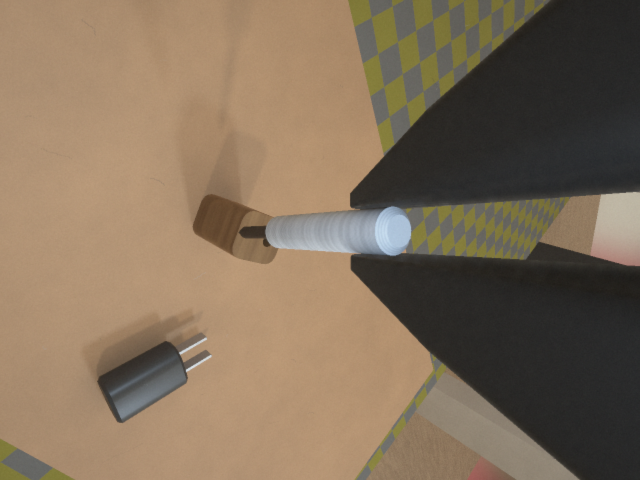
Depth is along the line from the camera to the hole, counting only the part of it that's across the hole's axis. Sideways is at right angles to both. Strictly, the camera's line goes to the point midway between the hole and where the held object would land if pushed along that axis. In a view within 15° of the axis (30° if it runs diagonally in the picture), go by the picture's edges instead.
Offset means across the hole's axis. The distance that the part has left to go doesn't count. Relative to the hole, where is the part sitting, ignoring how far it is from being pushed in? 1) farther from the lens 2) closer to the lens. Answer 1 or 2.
2
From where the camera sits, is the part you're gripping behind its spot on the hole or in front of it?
In front
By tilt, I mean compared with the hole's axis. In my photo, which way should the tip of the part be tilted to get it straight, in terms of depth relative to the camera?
Toward the camera
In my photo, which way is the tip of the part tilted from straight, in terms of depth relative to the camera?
Away from the camera
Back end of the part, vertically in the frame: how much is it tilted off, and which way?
9.7°, up
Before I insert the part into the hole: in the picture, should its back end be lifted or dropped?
Dropped
